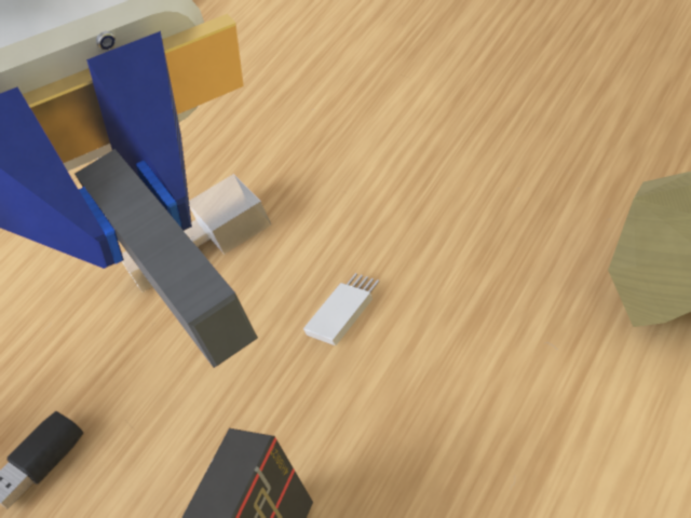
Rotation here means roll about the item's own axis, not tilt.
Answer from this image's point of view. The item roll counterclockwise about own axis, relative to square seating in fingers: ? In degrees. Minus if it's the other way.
9.3
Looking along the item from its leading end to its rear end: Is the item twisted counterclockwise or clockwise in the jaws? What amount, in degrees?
counterclockwise, 9.3 degrees
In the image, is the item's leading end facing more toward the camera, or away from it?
toward
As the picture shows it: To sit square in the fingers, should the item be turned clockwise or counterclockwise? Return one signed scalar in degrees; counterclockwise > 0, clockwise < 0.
-9.3
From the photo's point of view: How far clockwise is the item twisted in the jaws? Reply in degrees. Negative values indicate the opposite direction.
-9.3
